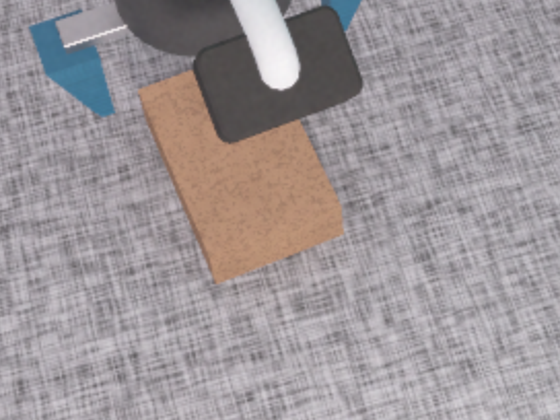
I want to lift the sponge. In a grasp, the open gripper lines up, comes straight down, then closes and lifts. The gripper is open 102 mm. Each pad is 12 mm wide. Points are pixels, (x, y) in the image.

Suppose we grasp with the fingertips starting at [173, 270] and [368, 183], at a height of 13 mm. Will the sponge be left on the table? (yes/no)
no
